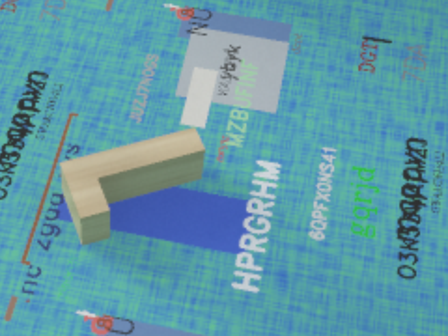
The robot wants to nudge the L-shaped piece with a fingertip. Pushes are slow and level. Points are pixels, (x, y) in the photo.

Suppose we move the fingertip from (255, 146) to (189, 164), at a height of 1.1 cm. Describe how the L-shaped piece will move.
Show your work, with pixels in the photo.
In the photo, it goes mostly left.
The center of mass is at (123, 179).
The push's line passes through the center of mass.
Pushing left, through the center of mass, slides it with almost no turn.
Answer: It slides along with almost no turn.
